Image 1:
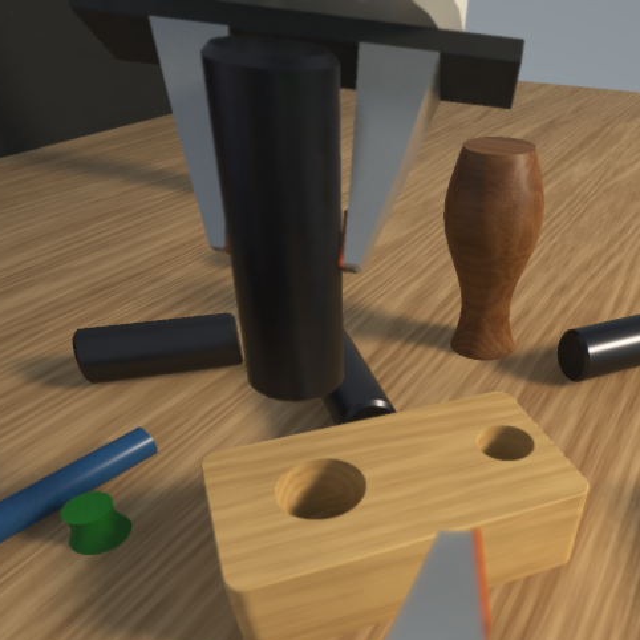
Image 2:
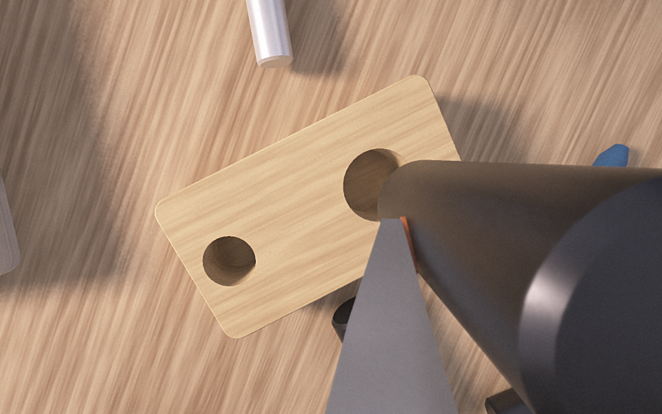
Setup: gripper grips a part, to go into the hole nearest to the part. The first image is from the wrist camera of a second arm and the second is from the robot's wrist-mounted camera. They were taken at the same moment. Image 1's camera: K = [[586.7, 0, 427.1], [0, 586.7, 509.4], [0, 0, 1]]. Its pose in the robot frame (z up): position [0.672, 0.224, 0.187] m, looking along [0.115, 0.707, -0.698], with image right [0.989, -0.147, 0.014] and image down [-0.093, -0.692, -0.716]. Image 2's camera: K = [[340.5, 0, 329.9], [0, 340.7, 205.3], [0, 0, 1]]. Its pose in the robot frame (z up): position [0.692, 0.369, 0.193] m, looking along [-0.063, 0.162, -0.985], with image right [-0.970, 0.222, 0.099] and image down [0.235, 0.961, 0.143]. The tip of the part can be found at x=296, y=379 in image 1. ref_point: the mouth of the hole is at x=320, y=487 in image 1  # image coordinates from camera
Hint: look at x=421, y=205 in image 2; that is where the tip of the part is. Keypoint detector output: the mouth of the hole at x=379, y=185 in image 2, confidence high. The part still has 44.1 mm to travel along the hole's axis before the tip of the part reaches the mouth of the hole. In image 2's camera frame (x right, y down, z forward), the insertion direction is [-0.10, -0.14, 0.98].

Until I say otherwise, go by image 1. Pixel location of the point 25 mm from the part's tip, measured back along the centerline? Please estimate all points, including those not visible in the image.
x=290, y=305
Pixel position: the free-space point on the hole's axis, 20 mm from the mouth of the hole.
x=314, y=444
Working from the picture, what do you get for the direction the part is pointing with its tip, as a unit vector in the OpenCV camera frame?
[-0.09, 0.71, 0.70]
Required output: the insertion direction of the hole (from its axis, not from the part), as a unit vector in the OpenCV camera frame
[-0.01, 0.72, 0.70]
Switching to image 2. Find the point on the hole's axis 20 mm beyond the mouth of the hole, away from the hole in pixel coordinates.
x=391, y=189
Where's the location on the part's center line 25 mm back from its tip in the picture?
x=448, y=218
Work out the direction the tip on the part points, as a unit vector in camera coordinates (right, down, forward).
[-0.02, -0.14, 0.99]
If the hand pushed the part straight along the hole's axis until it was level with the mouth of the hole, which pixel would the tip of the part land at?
x=386, y=191
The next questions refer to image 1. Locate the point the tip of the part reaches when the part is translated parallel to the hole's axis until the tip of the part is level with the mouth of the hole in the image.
x=313, y=482
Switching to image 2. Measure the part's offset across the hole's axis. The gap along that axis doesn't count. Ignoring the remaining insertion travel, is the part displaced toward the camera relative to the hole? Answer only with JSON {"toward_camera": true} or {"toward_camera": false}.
{"toward_camera": false}
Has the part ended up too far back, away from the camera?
Yes
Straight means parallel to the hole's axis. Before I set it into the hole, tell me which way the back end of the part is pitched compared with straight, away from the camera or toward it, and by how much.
Toward the camera by 4°
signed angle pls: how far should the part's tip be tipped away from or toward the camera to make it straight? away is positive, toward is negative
-4°
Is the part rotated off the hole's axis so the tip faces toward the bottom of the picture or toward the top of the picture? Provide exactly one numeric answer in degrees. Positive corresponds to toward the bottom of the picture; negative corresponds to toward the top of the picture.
-2
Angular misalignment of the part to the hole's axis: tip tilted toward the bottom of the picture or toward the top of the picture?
Up
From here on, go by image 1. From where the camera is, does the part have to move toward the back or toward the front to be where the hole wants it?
front
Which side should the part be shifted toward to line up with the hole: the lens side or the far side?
the lens side
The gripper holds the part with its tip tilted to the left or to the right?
The tip is tilted to the left.
